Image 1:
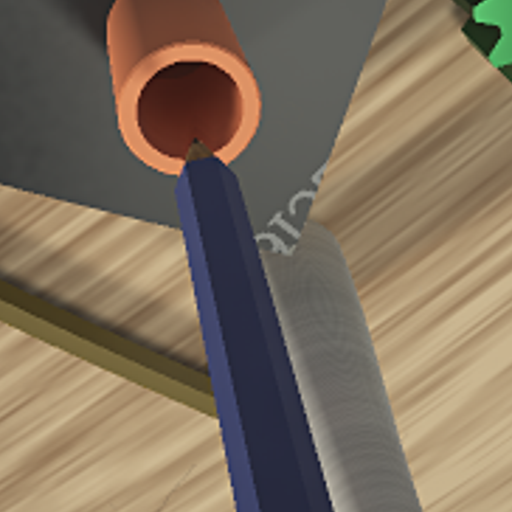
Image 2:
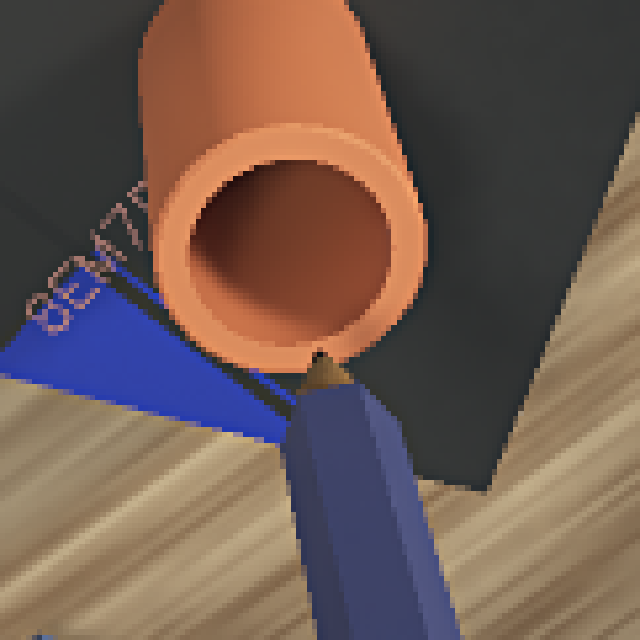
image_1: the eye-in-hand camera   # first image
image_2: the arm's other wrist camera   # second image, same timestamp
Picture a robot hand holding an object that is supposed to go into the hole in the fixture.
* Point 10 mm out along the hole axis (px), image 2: (303, 315)
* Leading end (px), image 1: (195, 140)
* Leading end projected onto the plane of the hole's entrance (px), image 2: (300, 267)
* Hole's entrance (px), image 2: (290, 254)
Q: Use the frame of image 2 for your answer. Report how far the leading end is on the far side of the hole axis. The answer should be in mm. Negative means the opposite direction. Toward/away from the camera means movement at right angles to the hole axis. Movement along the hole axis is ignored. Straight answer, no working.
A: 1.3
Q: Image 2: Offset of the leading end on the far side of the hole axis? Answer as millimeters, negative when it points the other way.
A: 1.3
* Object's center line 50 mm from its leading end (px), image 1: (248, 361)
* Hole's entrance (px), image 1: (190, 110)
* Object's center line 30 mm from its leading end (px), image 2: (372, 572)
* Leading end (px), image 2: (319, 355)
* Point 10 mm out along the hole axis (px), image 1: (197, 137)
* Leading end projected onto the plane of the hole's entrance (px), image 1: (184, 103)
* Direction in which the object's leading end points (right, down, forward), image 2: [-0.05, -0.26, 0.96]
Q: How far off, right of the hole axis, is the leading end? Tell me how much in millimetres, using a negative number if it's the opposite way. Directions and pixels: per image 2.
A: 0.5
